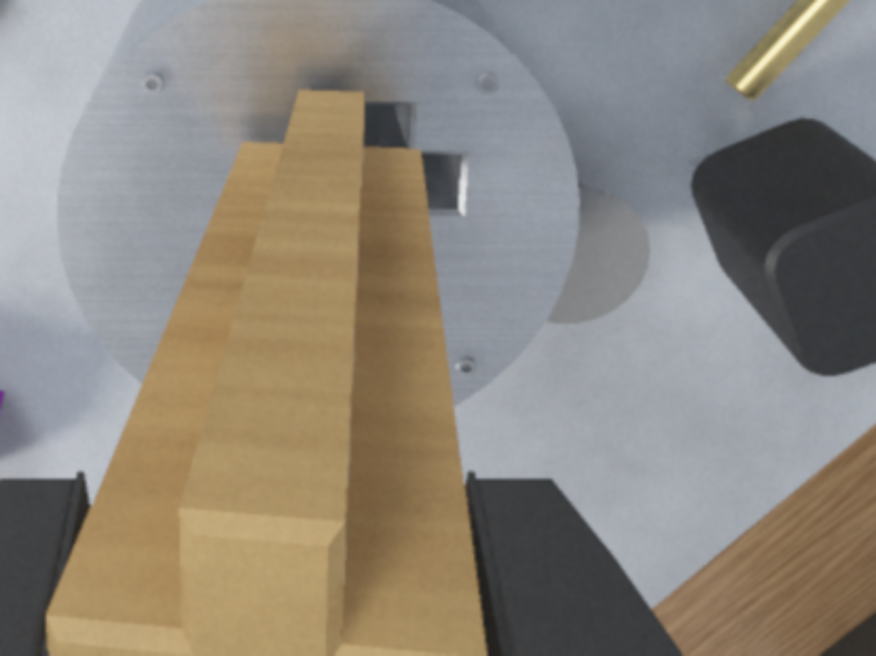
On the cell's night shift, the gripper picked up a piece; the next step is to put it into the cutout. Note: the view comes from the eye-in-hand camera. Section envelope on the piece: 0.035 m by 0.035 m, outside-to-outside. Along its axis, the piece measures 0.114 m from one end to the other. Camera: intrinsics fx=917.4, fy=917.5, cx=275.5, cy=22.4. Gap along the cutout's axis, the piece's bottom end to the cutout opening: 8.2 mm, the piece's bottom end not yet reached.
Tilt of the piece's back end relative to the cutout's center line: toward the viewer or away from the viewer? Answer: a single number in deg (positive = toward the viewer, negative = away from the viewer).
6
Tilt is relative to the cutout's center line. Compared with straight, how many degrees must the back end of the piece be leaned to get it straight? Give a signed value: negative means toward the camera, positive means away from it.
+6°
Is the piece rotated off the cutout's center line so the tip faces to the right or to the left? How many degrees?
Right, 5 deg
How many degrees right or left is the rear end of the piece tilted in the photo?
5° left.
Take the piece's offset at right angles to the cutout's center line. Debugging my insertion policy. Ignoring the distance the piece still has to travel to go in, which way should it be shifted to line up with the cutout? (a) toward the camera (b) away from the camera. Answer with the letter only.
b
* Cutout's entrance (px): (377, 184)
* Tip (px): (330, 173)
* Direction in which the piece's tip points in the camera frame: [0.11, -0.22, 0.97]
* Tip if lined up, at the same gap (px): (381, 203)
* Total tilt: 8 deg
